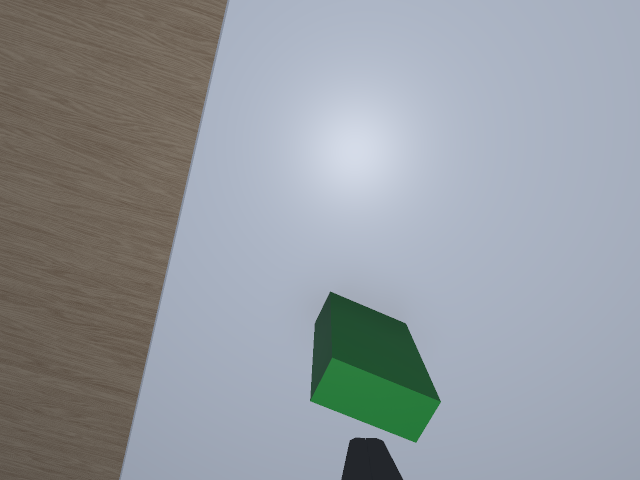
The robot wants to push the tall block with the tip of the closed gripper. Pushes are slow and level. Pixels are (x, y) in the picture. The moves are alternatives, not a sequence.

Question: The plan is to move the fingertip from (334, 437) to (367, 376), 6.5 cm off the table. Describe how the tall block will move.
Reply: It starts to tip over.

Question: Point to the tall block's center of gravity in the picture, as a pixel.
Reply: (366, 355)

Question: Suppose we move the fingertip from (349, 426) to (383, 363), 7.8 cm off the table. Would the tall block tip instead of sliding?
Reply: Yes

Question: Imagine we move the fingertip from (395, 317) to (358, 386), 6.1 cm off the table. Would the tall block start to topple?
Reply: Yes

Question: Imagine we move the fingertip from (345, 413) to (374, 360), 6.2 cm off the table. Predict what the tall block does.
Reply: It starts to tip over.
